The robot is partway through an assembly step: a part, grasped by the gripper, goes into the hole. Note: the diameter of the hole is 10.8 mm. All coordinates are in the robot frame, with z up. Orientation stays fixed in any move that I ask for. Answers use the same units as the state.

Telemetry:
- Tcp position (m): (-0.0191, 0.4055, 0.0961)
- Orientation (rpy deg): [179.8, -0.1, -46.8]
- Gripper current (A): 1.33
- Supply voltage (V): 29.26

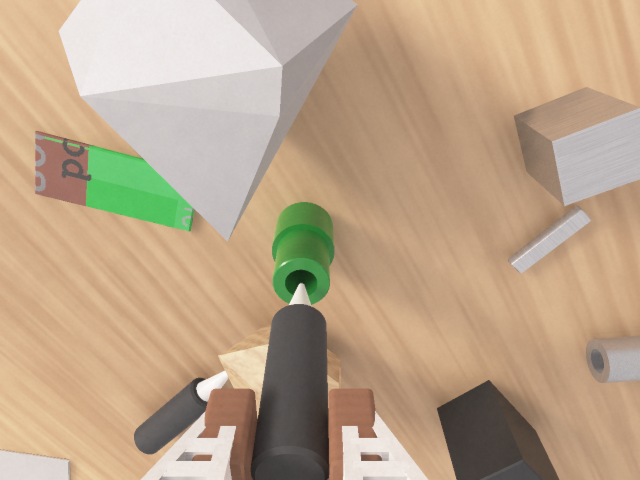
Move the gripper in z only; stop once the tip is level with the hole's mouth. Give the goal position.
(-0.0191, 0.4055, 0.0944)
